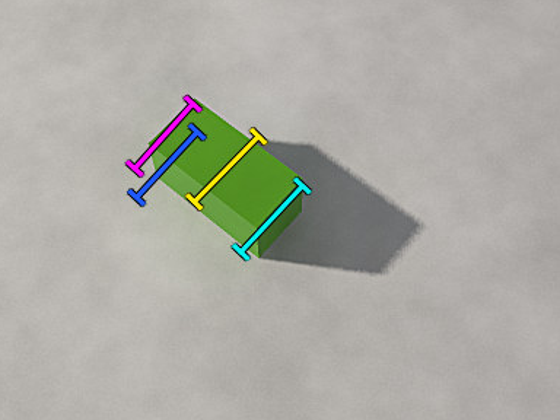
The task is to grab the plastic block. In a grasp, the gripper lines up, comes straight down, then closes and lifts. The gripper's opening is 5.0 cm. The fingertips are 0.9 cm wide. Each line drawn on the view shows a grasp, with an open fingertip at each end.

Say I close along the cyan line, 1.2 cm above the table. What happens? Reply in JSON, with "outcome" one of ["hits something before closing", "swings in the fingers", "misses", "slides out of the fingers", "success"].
{"outcome": "success"}
